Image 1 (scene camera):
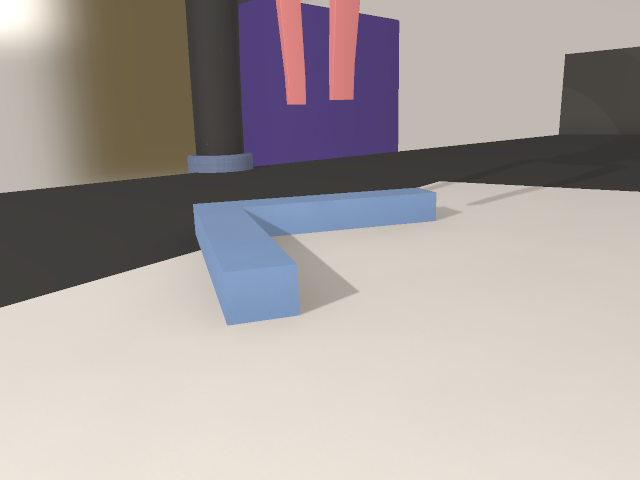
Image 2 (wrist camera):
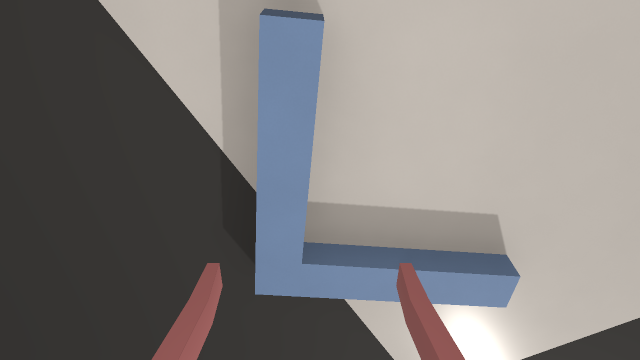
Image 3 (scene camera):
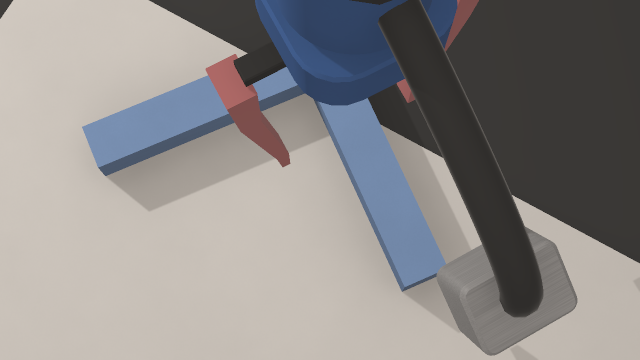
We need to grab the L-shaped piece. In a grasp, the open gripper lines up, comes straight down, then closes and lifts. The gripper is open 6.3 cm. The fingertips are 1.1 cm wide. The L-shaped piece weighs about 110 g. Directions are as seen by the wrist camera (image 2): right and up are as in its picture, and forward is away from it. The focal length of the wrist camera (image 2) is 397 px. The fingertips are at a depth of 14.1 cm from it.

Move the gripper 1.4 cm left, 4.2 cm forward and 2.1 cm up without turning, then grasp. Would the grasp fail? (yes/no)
yes

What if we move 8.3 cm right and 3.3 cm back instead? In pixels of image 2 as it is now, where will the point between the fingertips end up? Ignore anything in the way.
[611, 304]

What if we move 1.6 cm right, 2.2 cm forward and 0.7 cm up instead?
[349, 245]
